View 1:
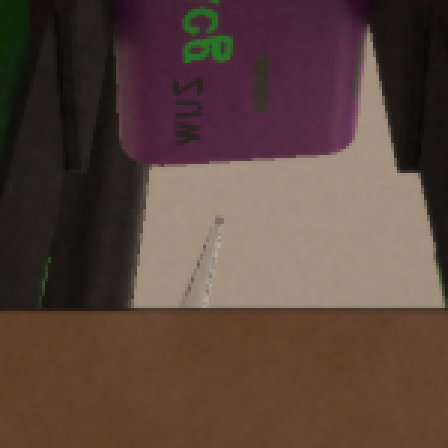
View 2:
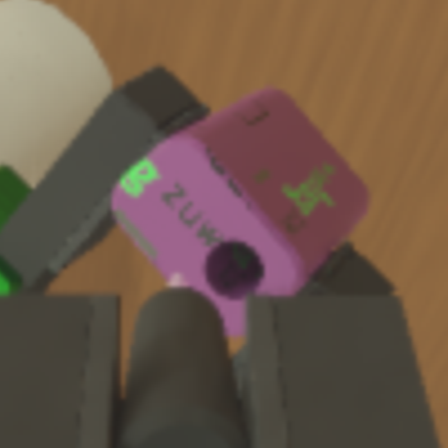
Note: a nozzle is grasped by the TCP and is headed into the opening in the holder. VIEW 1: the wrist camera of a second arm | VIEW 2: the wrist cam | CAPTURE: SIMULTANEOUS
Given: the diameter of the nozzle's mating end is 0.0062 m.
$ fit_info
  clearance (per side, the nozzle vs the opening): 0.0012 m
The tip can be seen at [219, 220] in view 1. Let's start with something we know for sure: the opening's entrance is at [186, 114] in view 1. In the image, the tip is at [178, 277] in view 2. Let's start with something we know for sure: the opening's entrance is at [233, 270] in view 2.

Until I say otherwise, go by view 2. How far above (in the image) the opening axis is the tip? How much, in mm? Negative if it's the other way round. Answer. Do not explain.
3.1
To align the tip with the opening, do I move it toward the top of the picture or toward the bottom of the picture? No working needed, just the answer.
down
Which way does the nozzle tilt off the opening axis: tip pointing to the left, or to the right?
left
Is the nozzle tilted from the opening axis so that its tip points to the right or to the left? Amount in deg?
left, 15.1°
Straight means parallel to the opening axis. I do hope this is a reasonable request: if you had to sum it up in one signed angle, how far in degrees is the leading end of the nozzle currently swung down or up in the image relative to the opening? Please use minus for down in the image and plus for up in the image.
-6.9°
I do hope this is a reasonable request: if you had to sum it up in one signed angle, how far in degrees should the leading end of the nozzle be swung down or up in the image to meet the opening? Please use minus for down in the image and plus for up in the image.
+6.9°
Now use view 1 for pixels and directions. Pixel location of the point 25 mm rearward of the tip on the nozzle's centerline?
[197, 292]
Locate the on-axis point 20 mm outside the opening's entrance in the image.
[187, 223]
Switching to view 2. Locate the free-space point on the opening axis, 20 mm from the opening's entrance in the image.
[198, 302]
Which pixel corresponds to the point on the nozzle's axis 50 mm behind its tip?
[179, 326]
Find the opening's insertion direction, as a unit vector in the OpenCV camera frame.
[0.26, -0.27, 0.93]
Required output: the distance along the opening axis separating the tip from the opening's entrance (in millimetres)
20.0 mm
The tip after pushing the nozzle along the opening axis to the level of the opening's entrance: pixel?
[215, 247]
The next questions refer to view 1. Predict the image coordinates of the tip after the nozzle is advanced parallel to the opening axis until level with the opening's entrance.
[220, 112]
